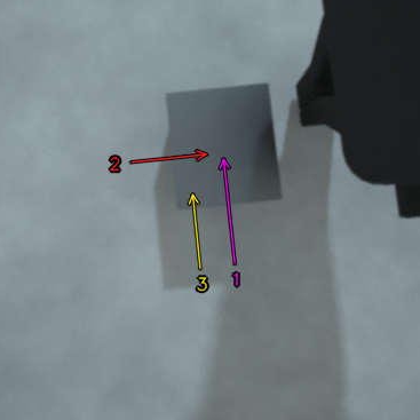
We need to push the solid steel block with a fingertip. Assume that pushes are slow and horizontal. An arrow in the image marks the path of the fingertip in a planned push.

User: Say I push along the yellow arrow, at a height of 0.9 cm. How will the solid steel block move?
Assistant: It slides, and turns clockwise by about 15° (seen from above).
